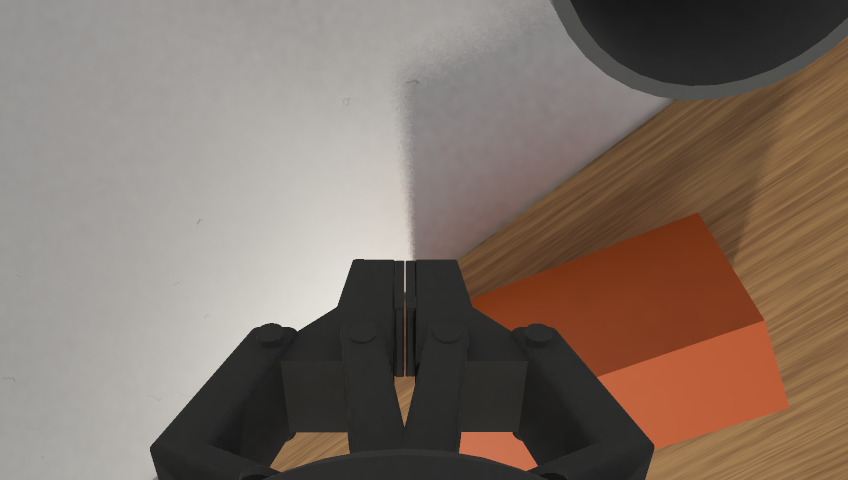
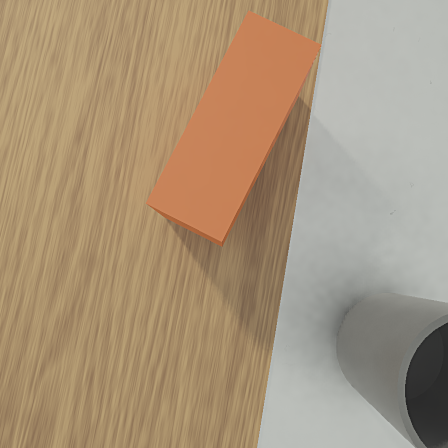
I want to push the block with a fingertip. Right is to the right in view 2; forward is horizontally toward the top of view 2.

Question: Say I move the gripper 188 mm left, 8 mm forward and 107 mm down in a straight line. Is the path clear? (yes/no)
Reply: no
